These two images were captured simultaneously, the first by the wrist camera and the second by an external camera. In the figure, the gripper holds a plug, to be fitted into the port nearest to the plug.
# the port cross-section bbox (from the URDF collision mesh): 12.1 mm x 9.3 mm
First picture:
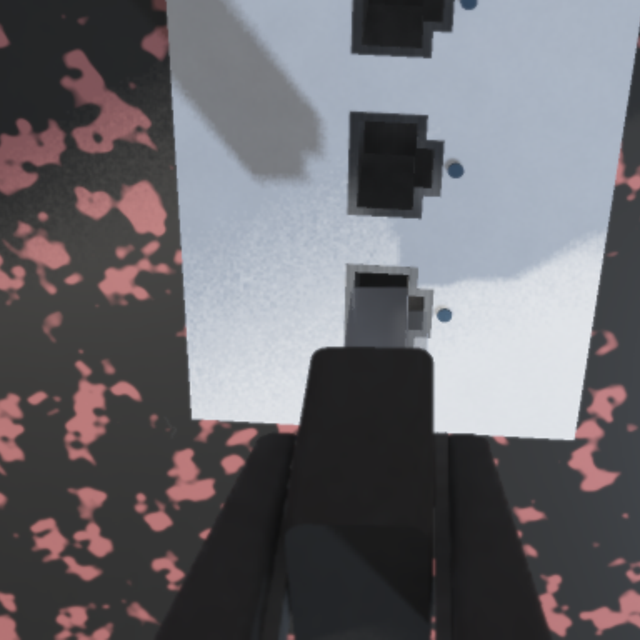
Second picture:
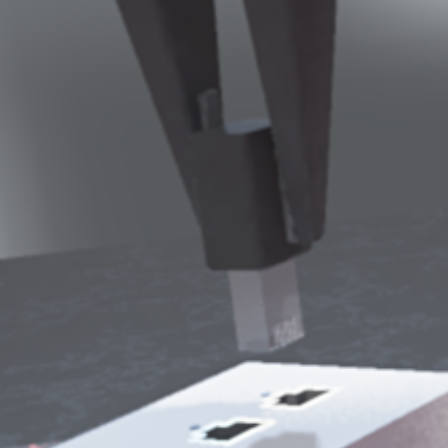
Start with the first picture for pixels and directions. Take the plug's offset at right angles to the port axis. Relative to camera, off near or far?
Near
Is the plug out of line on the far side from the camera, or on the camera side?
On the camera side, 6.5 mm.
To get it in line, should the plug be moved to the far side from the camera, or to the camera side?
To the far side from the camera, 6.5 mm.
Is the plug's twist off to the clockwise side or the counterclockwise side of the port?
counterclockwise
